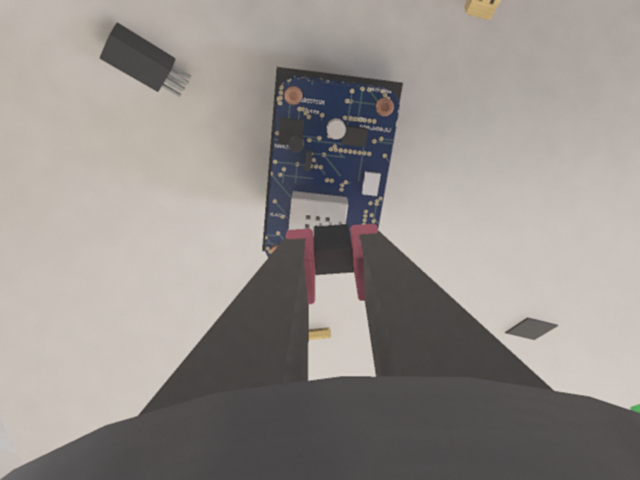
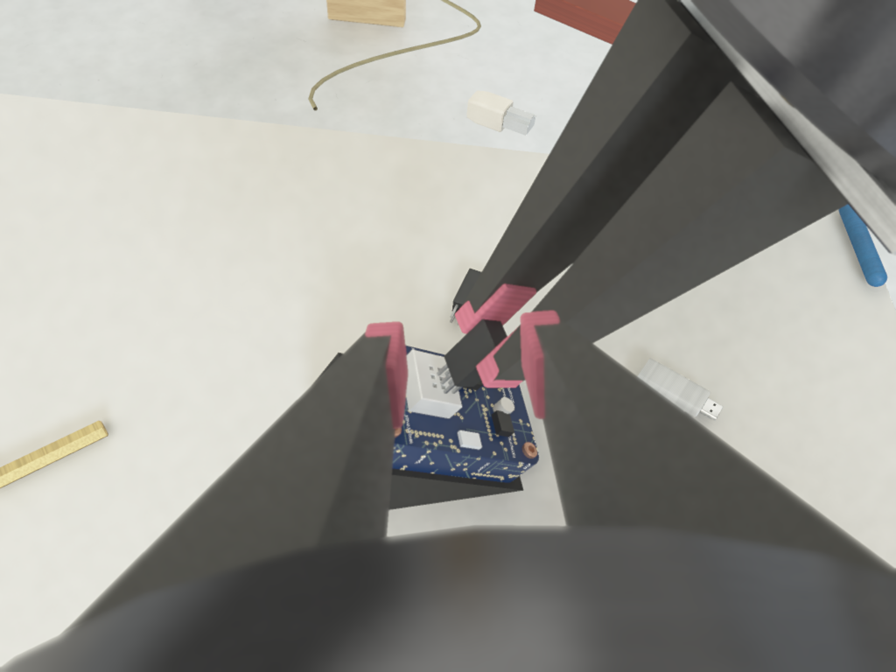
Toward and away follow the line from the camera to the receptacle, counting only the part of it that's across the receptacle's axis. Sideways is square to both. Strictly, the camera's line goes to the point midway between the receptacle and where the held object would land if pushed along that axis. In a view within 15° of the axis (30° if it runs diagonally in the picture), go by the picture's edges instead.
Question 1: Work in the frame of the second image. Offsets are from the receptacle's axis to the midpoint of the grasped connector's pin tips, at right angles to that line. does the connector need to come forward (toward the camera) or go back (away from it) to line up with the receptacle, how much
back, 3.4 mm
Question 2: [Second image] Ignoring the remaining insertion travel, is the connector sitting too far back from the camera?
No.
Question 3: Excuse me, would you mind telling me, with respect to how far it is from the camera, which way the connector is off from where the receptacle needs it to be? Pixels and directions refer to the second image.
Too near the camera
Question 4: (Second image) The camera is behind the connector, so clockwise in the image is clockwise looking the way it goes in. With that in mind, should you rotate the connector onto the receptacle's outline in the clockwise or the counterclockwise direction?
Rotate it in the clockwise direction.
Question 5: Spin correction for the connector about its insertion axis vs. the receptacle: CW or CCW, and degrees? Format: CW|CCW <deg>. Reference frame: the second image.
CW 11
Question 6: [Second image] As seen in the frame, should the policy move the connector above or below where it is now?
Above
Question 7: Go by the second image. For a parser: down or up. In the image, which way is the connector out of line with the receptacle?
down
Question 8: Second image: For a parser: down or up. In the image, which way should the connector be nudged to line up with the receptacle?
up
